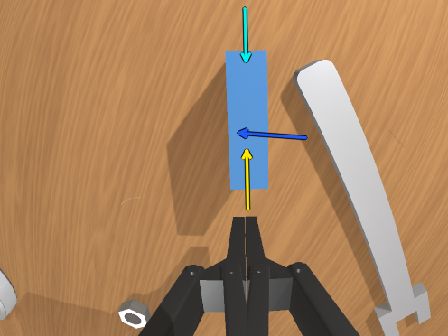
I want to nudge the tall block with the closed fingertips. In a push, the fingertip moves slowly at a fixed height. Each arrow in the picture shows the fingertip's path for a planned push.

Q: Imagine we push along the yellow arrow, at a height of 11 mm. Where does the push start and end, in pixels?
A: From (247, 209) to (246, 150)

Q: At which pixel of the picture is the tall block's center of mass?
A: (246, 111)

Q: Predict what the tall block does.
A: It slides along with almost no turn.
